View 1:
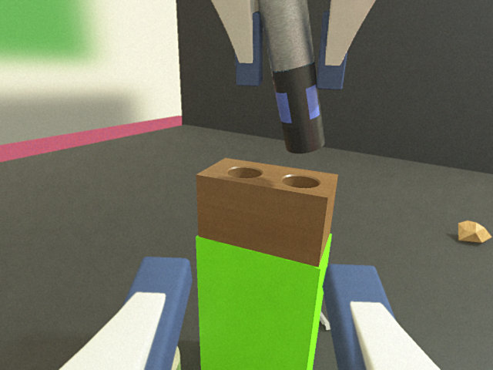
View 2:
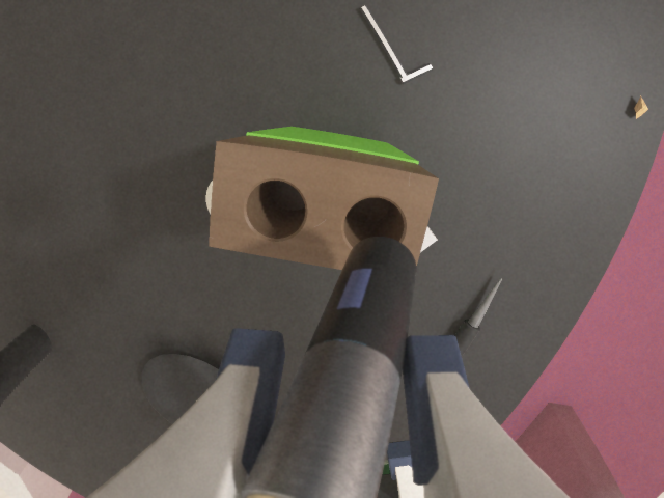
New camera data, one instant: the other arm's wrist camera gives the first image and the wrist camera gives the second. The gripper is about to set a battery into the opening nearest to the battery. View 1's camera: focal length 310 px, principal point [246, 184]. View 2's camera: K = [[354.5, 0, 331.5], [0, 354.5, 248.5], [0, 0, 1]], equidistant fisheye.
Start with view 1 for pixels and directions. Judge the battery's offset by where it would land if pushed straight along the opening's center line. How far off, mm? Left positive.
-0.7 mm

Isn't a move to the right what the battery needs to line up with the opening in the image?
No

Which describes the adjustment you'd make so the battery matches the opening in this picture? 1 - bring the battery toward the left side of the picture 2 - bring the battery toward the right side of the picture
1

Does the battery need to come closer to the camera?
No.

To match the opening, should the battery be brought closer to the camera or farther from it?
Farther

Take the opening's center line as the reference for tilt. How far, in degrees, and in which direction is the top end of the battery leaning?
13° to the left

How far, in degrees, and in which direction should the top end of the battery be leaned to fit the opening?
13° to the right

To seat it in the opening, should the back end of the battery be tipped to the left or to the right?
right

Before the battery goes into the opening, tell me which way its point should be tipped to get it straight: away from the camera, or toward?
Toward
